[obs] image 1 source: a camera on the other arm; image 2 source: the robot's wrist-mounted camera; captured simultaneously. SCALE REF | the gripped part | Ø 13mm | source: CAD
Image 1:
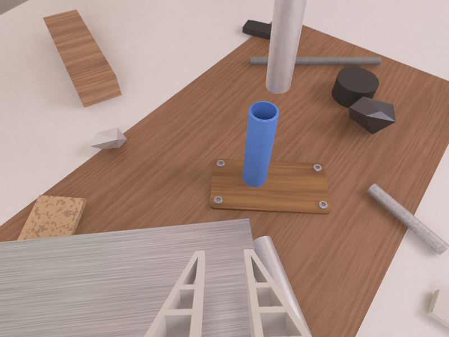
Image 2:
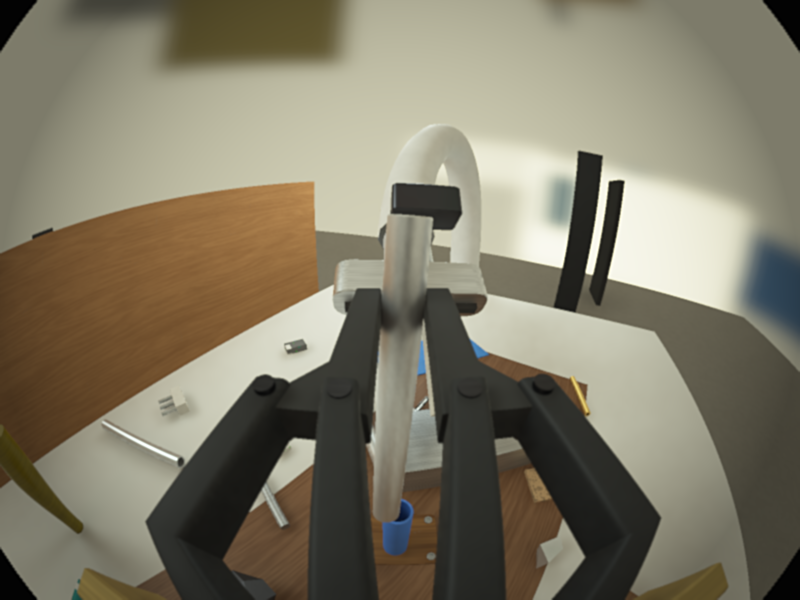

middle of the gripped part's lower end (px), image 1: x=278, y=84
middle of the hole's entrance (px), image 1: x=263, y=110
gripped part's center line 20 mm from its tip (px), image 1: x=282, y=54
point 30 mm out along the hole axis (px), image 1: x=270, y=64
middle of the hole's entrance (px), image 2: x=397, y=511
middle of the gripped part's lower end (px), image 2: x=385, y=512
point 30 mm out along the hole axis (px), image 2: x=399, y=485
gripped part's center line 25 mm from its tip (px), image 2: x=388, y=483
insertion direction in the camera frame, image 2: [-0.03, 0.92, 0.40]
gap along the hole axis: 13 mm
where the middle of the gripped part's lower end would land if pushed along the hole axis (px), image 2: x=386, y=521
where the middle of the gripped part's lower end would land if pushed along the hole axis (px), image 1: x=274, y=102

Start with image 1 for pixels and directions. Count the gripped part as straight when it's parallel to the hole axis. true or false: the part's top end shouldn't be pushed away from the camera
false

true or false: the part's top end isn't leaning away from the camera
true

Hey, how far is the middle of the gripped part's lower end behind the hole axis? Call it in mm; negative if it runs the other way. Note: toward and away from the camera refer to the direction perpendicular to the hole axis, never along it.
+8

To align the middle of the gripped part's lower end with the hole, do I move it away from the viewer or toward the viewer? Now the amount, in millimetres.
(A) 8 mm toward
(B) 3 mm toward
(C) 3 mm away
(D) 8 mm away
A

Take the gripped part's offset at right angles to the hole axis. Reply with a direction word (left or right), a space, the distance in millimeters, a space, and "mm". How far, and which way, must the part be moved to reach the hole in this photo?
left 5 mm

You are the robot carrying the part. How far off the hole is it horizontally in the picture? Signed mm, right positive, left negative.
+5 mm

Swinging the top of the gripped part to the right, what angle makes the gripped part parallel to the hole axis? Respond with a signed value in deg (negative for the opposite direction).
+1.2

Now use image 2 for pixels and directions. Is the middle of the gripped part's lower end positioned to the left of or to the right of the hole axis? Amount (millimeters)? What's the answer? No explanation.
6 mm left

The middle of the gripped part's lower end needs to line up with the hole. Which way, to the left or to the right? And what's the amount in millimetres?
6 mm right
